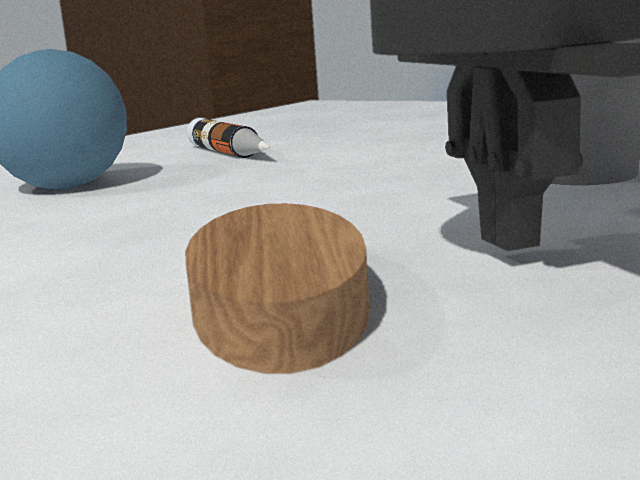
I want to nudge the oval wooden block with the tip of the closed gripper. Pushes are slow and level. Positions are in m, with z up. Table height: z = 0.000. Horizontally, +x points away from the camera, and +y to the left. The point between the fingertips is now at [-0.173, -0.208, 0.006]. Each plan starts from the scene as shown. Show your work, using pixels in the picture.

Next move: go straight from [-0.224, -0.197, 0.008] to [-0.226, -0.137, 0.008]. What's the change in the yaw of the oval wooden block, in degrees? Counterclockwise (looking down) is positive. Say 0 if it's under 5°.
Center of mass: [276, 271]
Path: [508, 291] to [263, 311]
Looking along the push, its line passes 0.031 m left of the center of mass.
Pushing on the left turns it clockwise.
Answer: -32

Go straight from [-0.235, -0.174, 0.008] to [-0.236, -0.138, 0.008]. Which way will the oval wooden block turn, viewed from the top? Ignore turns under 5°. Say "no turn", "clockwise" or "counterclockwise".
Center of mass: [276, 271]
Path: [418, 314] to [264, 326]
Looking along the push, its line passes 0.040 m left of the center of mass.
Pushing on the left turns it clockwise.
Answer: clockwise

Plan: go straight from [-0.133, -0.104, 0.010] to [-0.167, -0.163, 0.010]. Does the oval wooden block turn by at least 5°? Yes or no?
Center of mass: [276, 271]
Path: [184, 220] to [358, 233]
Looking along the push, its line passes 0.036 m left of the center of mass.
Pushing on the left turns it clockwise.
Answer: Yes

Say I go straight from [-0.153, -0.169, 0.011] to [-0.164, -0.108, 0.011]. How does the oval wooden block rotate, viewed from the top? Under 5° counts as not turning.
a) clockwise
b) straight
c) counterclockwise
Center of mass: [276, 271]
Path: [376, 220] to [180, 241]
Looking along the push, its line passes 0.037 m right of the center of mass.
Pushing on the right turns it counterclockwise.
Answer: c

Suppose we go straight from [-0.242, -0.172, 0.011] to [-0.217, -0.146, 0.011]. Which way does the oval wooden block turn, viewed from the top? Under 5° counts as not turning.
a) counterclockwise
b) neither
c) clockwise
Center of mass: [276, 271]
Path: [416, 310] to [300, 284]
Looking along the push, its line passes 0.011 m left of the center of mass.
Pushing on the left turns it clockwise.
Answer: c

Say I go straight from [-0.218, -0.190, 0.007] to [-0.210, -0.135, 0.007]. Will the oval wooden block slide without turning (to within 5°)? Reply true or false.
Center of mass: [276, 271]
Path: [476, 290] to [259, 295]
Looking along the push, its line passes 0.015 m left of the center of mass.
Pushing on the left turns it clockwise.
Answer: false

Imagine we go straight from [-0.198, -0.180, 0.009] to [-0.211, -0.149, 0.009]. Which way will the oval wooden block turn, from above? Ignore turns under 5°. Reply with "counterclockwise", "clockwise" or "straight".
Center of mass: [276, 271]
Path: [424, 262] to [311, 286]
Looking along the push, its line passes 0.018 m left of the center of mass.
Pushing on the left turns it clockwise.
Answer: clockwise
